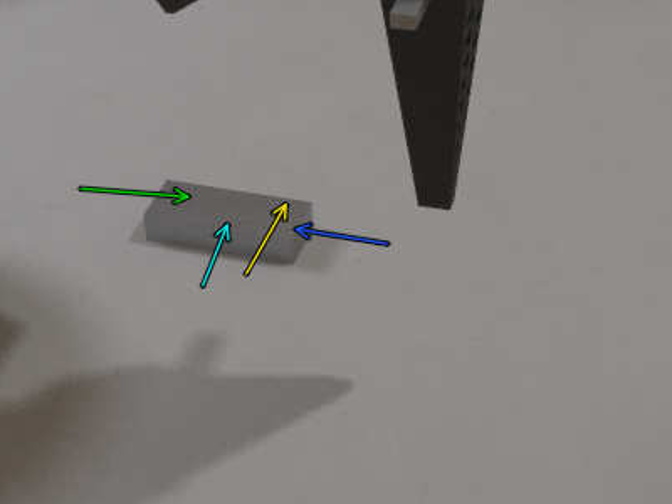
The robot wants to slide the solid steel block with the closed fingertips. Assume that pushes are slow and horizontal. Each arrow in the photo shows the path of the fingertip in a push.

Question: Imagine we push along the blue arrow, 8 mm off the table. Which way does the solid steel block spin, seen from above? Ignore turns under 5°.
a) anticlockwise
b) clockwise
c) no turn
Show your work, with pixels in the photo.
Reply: The push goes from (387, 243) to (296, 229).
In the photo, it goes mostly left.
The center of mass is at (228, 221).
The push's line passes through the center of mass.
Pushing left, through the center of mass, slides it with almost no turn.
Answer: c
